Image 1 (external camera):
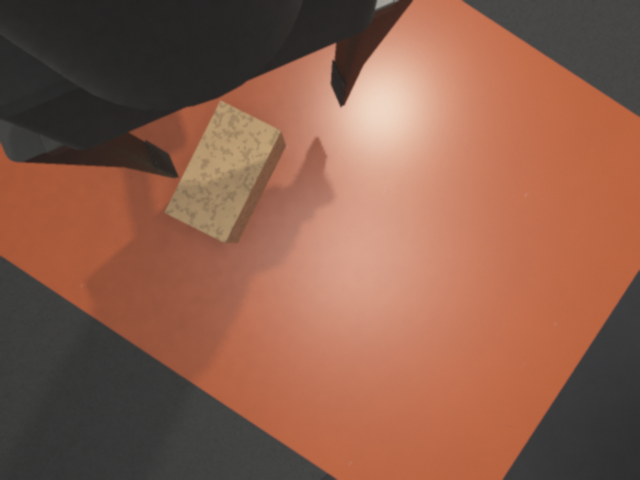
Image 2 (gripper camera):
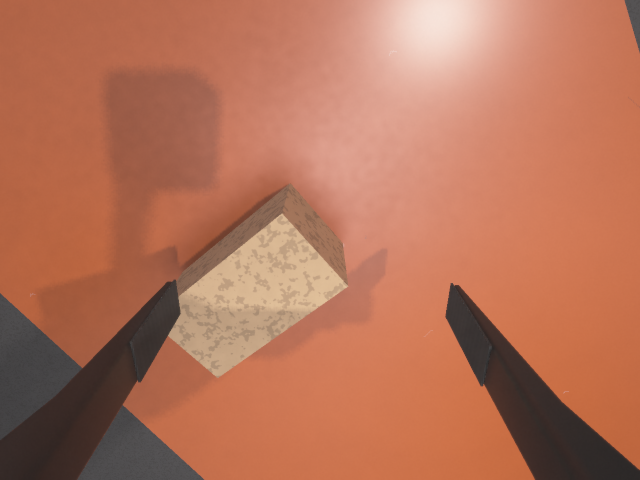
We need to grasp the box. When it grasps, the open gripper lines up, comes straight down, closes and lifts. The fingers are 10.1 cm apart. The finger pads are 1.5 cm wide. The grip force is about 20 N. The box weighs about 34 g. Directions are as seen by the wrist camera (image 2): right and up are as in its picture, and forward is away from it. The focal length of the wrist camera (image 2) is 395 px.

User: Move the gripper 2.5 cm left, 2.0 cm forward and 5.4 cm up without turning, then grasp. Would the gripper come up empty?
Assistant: Yes.

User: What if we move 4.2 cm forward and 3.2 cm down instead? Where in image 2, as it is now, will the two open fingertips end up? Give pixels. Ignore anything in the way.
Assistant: (209, 350) and (419, 352)

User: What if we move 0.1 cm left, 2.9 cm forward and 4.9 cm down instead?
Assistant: (200, 396) and (425, 398)

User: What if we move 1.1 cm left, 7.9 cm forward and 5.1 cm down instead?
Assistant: (209, 366) and (385, 368)

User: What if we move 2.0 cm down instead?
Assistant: (178, 351) and (447, 354)

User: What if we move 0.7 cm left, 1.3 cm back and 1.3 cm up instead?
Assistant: (144, 263) and (439, 267)

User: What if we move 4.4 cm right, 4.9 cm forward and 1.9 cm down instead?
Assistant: (302, 321) and (504, 323)

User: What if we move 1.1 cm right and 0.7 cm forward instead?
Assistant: (211, 294) and (468, 297)

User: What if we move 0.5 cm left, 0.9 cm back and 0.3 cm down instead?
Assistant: (154, 308) and (441, 311)
